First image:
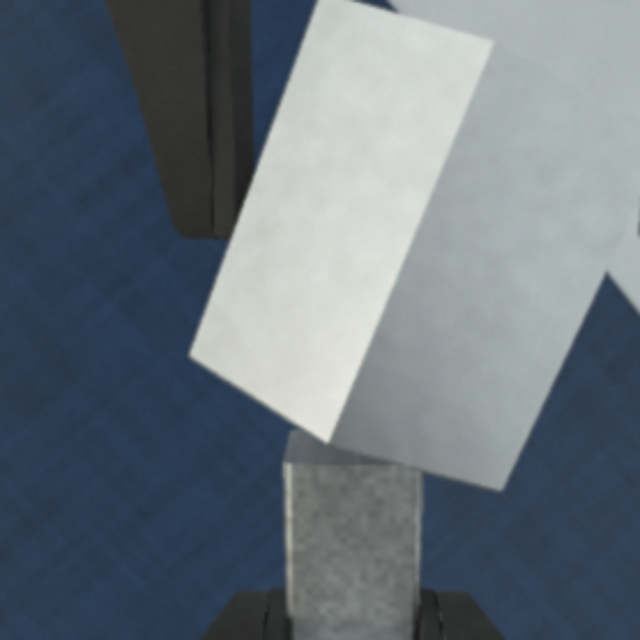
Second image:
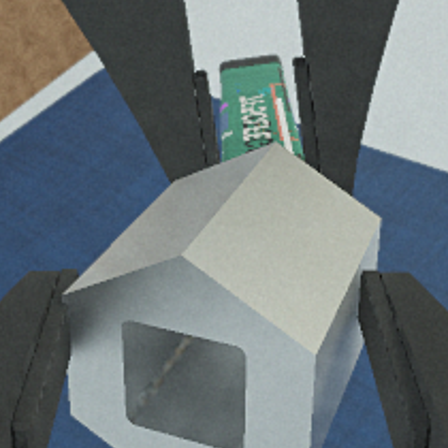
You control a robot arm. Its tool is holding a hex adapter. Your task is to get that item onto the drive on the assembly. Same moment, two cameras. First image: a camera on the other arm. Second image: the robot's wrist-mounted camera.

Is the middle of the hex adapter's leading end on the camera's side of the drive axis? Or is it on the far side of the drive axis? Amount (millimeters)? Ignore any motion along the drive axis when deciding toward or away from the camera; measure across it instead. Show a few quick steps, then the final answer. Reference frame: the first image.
The first image: leading end at (356, 408), drive at (352, 445)
The second image: leading end at (273, 251), drive at (280, 293)
Let g be the gap along the axis, d the offset away from the first image's camera, and s the offset to the right in the first image
s ≈ 0.3 mm
In the first image it looks 3.2 mm out along the axis: 0.96 g + 0.26 d = 3.2
In the second image it looks -5.3 mm out along the axis: 0.51 g + 0.86 d - 0.01 s = -5.3
Solving: g = 6.0 mm, d = -9.7 mm
Final answer: camera's side, 9.7 mm
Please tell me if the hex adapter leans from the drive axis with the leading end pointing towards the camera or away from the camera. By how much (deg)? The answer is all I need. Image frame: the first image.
0 degrees
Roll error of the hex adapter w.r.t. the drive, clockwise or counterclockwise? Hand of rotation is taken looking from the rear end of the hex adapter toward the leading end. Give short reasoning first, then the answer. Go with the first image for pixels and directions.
Across its leading end, its midline runs from (215, 347) to (499, 470)
Matched to the drive, that would run from (210, 351) to (497, 464)
So it's rolled about 9° clockwise
Final answer: clockwise
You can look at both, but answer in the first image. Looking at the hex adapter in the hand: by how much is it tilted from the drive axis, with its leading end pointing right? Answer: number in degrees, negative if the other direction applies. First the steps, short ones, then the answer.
Leading end at (356, 408)
20 mm back along its center line: (451, 181)
If it were straight, that would be at (357, 162)
The difference has a component of 94.1 px right
At about 12.62 px/mm, that's 94.1 / 12.62 = 7.5 mm
Its rear end leans asin(7.5 / 20) = 22° that way, so its leading end points left
Final answer: -22
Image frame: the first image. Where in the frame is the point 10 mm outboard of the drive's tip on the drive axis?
(353, 342)
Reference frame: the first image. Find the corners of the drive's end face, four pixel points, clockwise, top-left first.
(290, 429), (414, 429), (424, 464), (282, 464)
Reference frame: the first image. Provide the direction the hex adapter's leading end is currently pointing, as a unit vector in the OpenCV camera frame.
[-0.37, 0.89, 0.26]
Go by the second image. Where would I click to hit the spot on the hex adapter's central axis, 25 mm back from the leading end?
(195, 368)
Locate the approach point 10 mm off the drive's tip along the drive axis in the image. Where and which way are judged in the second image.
(285, 334)
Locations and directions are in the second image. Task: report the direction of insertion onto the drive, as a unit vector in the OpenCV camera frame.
[-0.02, -0.38, 0.93]
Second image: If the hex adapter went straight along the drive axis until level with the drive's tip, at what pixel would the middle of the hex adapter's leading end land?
(270, 230)
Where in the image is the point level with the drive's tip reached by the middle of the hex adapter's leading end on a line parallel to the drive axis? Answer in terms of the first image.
(355, 475)
